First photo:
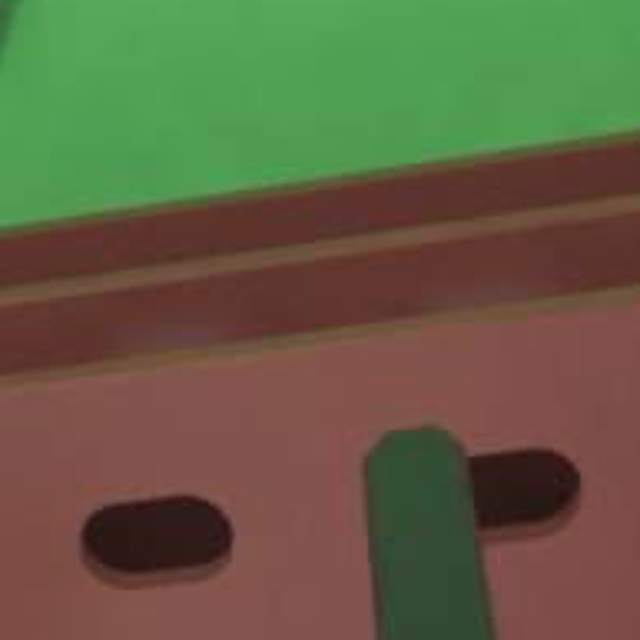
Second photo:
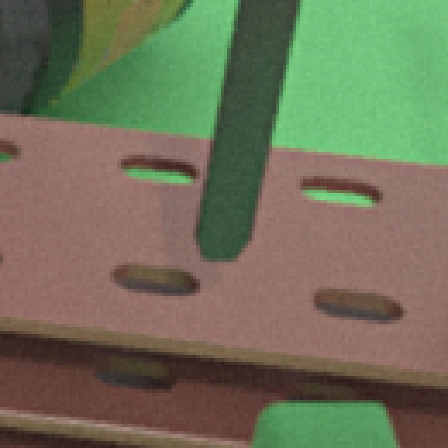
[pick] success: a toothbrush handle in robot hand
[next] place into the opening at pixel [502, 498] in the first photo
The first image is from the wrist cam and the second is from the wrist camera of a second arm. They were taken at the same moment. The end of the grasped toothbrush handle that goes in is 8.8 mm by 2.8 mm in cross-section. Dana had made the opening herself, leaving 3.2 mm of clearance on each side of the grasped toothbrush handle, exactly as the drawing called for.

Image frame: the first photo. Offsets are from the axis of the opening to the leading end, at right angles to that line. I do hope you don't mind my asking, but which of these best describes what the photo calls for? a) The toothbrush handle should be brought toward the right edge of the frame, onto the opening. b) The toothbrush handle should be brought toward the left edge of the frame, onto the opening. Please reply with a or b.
a
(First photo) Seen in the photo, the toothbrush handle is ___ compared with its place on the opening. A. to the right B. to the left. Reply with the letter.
B
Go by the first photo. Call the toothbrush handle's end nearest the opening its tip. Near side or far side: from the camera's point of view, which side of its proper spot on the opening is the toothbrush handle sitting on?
Near side
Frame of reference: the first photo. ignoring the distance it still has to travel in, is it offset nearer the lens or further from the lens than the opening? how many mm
nearer the lens, 14 mm
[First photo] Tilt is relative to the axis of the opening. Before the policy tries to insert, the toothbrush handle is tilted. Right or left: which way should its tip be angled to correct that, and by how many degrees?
Right, 2 degrees
